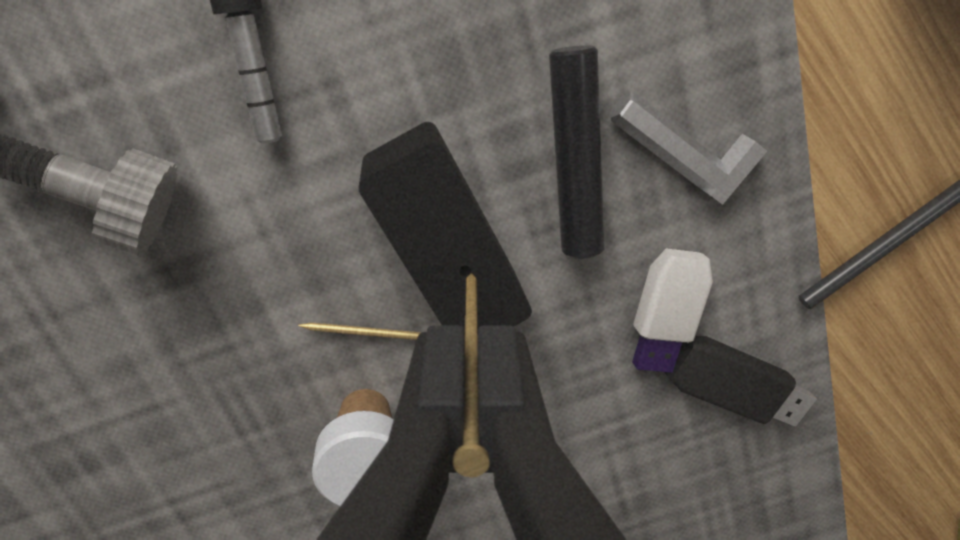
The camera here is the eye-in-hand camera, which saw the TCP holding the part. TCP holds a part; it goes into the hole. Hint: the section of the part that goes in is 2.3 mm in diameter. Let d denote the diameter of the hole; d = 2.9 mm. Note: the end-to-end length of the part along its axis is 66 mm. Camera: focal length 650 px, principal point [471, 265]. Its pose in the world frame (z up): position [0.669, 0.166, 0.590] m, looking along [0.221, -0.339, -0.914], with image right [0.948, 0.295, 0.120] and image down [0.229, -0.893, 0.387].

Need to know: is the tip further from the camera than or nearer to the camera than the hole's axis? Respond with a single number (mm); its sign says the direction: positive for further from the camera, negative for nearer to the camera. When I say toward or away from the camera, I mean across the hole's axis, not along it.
-1.5
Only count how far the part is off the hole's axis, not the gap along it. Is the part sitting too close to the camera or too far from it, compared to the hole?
Too close
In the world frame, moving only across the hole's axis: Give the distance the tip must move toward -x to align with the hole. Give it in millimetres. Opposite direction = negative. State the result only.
0.2
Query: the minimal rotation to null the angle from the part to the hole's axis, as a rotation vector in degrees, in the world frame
[-2, 7, 0]
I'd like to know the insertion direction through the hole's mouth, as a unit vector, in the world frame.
[0.00, 0.00, -1.00]
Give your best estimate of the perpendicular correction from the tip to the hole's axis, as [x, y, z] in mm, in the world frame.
[-0.2, -1.9, 0.0]
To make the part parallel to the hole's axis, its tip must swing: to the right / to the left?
left
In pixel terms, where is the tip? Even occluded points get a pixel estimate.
[471, 274]
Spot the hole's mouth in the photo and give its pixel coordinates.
[465, 270]
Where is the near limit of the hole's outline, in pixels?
[463, 265]
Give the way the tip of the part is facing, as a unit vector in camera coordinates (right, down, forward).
[0.00, -0.39, 0.92]
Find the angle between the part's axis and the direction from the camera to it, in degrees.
24
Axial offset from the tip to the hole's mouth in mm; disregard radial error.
6.1 mm
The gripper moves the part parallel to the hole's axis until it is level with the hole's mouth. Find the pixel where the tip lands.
[468, 264]
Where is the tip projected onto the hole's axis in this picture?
[467, 281]
